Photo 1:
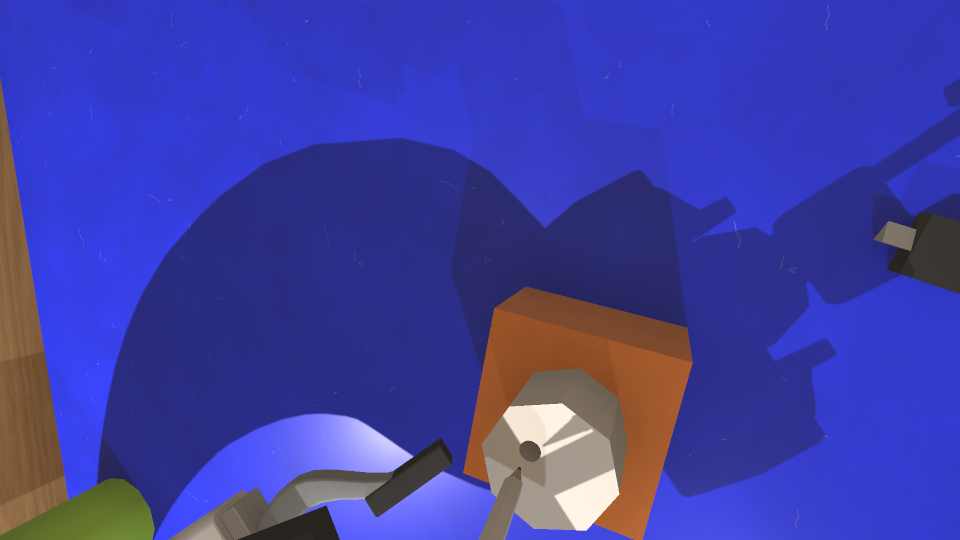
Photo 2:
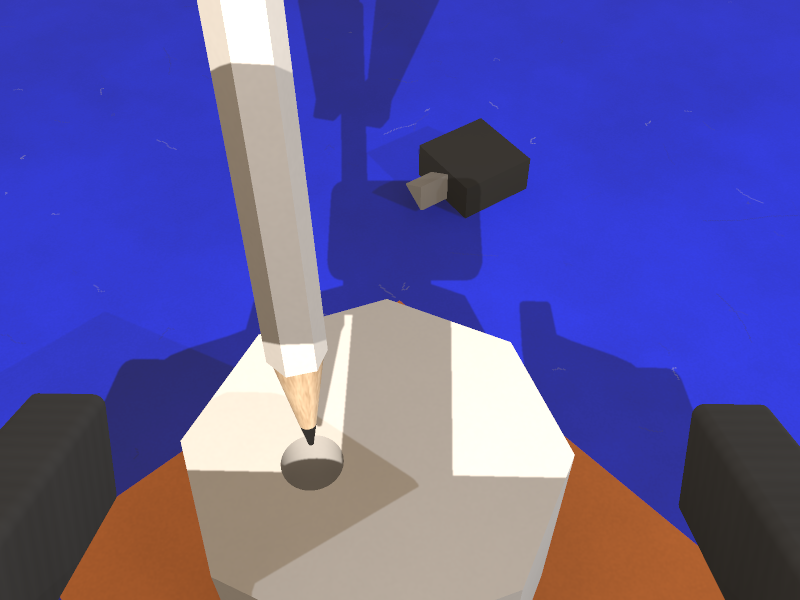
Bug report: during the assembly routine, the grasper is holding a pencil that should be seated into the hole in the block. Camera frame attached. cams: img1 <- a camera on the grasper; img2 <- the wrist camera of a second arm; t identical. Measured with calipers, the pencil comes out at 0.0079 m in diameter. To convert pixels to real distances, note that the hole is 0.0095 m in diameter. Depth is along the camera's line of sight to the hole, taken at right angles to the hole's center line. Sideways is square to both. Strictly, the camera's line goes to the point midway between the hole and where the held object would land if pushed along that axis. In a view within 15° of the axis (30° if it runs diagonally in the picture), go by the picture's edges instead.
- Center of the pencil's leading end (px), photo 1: [519, 467]
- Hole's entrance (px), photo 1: [530, 451]
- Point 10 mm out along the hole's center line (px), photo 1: [523, 462]
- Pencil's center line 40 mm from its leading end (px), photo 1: [500, 516]
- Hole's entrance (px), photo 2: [312, 462]
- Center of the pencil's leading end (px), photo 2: [311, 443]
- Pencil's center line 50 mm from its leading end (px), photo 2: [259, 121]
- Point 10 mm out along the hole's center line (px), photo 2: [306, 426]
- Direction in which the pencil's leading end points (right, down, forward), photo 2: [0.04, 0.77, 0.64]
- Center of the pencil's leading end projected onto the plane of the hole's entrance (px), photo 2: [316, 478]
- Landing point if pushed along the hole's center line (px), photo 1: [526, 455]

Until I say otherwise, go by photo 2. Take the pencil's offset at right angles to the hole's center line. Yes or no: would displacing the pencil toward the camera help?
No

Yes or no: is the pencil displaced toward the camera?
Yes

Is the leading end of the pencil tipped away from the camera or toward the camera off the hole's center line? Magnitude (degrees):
Toward, 9°

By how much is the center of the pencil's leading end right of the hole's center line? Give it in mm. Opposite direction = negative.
0.3
